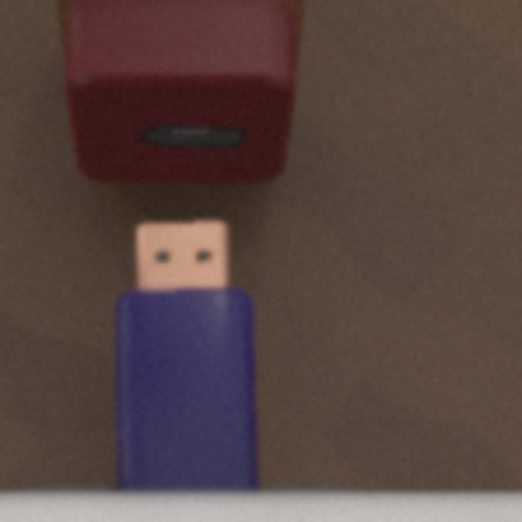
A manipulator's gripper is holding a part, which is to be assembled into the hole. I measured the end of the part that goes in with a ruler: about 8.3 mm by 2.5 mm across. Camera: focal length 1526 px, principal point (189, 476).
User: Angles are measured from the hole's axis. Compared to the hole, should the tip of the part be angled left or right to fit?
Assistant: Right.

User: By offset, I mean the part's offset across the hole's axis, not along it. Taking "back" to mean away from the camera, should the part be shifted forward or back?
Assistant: back

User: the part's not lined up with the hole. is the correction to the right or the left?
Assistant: to the right
